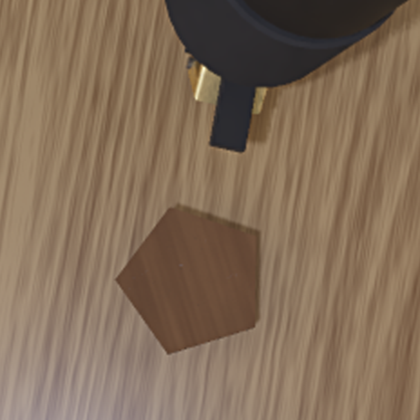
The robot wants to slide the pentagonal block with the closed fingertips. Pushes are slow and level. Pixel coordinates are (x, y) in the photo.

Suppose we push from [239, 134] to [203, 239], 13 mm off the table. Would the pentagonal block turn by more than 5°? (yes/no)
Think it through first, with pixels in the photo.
In the photo, it goes mostly down.
The center of mass is at [192, 282].
The push's line passes through the center of mass.
Pushing down, through the center of mass, slides it with almost no turn.
Answer: no
